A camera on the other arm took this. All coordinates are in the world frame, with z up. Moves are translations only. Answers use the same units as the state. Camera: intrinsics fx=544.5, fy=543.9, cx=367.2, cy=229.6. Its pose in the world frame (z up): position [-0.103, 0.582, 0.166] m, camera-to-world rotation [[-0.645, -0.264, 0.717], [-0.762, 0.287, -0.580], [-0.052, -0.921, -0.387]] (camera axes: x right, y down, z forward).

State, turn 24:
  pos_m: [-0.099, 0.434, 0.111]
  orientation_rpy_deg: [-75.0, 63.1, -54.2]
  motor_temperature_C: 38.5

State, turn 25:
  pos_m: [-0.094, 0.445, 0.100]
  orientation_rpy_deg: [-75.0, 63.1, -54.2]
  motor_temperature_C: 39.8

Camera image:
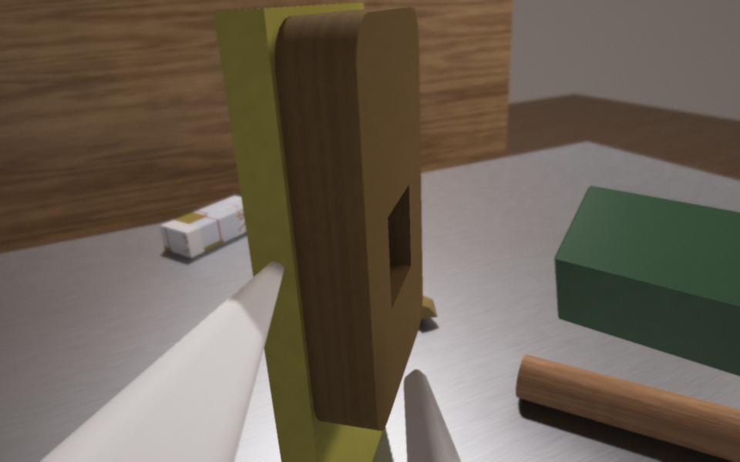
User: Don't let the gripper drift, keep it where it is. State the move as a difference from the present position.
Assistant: [0.000, 0.000, 0.000]
